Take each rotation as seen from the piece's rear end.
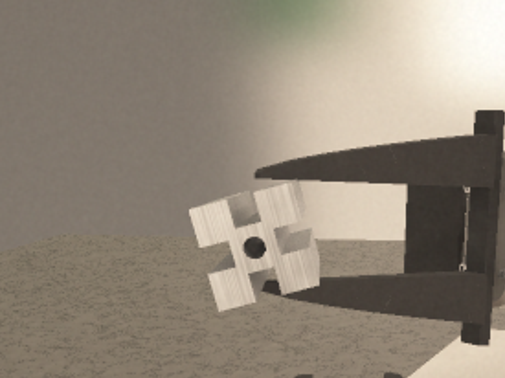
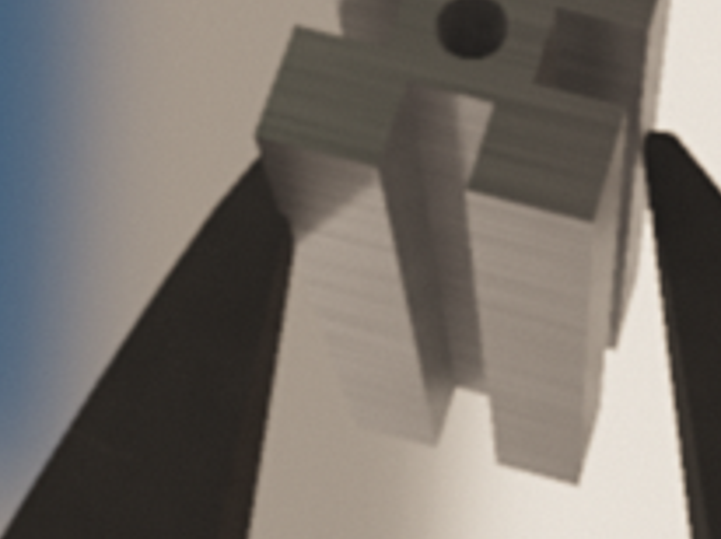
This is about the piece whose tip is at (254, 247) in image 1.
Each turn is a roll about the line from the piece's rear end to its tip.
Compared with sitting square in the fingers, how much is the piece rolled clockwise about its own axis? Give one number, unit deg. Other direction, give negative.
+17

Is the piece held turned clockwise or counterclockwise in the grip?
clockwise
